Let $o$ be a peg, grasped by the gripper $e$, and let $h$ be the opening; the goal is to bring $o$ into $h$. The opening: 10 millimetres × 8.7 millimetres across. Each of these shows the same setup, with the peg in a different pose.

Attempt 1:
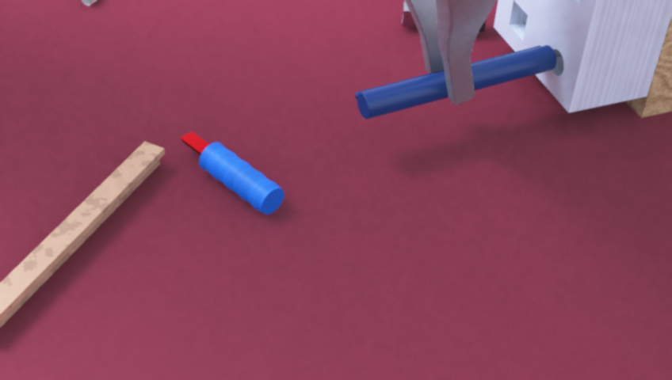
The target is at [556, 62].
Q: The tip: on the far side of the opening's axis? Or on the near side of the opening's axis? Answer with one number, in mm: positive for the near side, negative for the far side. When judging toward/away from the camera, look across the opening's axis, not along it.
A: -3.1

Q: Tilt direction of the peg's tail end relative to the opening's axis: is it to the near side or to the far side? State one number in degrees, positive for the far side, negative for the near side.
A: -4

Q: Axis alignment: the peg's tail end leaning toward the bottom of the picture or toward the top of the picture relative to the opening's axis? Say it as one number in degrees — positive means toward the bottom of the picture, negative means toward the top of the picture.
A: +3

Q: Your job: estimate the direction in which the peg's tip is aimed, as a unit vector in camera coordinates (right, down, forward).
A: [0.90, -0.26, 0.34]

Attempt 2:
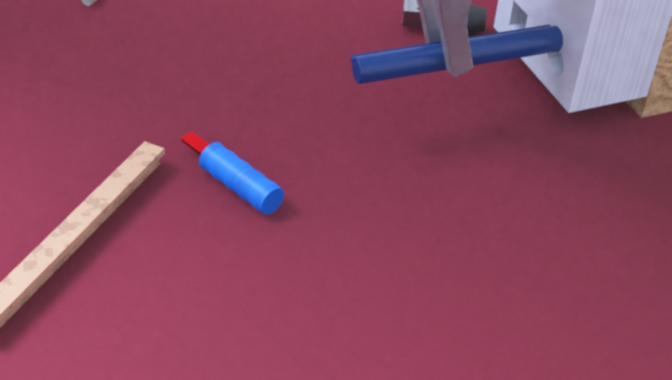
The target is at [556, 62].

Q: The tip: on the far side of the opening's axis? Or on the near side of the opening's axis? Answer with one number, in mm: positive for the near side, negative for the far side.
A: +3.2

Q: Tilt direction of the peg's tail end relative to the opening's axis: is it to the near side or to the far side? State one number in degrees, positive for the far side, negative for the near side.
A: +2

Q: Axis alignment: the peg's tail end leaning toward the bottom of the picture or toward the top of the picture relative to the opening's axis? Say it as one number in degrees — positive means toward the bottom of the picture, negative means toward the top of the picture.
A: -1

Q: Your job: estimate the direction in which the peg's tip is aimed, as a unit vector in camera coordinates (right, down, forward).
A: [0.95, -0.18, 0.26]

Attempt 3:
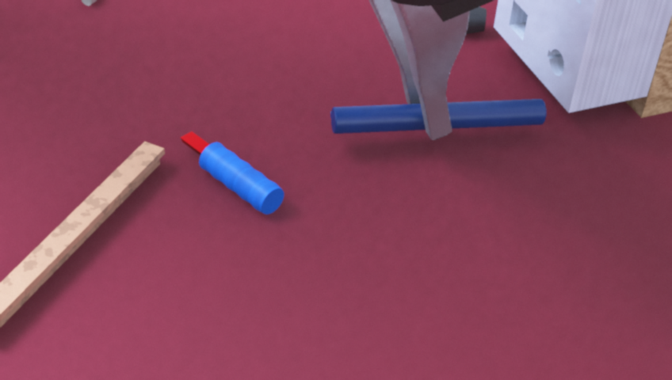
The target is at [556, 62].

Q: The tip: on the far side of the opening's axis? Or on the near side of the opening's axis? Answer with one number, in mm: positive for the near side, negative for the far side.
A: +0.3

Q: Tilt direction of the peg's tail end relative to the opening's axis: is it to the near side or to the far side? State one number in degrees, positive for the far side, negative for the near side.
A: +7

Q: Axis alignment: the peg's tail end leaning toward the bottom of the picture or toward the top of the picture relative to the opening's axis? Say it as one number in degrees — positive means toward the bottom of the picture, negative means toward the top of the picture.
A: -9

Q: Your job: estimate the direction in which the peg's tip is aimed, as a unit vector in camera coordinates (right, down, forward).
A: [0.98, -0.05, 0.17]

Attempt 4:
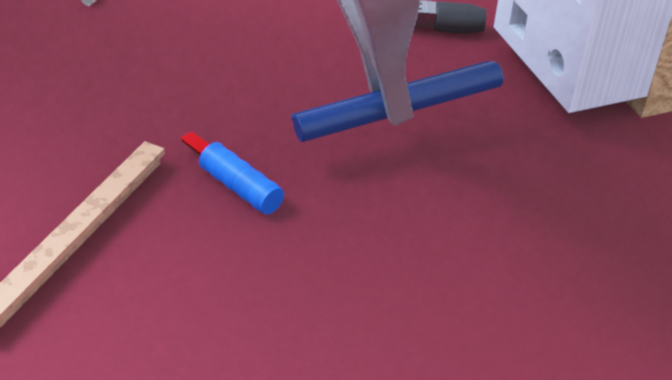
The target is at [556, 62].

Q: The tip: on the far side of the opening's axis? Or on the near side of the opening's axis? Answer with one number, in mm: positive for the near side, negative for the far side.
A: 0.0

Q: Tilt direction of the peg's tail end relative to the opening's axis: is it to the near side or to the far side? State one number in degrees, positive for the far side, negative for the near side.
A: 0

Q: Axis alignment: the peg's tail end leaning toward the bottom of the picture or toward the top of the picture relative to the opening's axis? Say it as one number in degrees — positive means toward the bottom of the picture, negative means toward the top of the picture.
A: +4

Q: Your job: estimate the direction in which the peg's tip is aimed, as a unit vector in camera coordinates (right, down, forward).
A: [0.92, -0.28, 0.28]

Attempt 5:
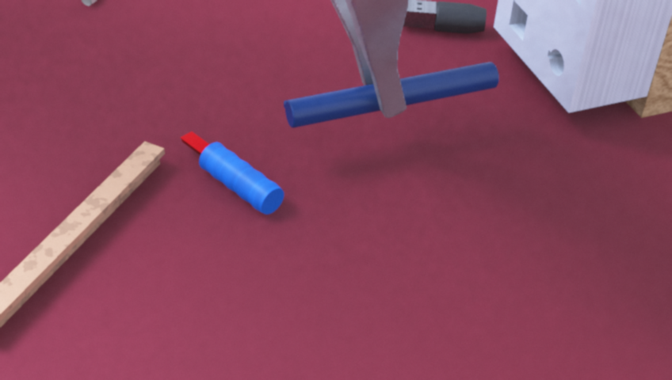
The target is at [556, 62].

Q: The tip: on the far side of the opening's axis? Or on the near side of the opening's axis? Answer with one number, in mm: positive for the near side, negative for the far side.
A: 0.0

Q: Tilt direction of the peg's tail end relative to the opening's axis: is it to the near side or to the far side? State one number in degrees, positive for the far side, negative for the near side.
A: 0

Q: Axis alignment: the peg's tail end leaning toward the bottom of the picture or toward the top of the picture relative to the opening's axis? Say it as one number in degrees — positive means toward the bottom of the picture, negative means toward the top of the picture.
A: 0

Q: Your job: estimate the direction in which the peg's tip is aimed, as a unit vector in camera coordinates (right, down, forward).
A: [0.94, -0.21, 0.29]
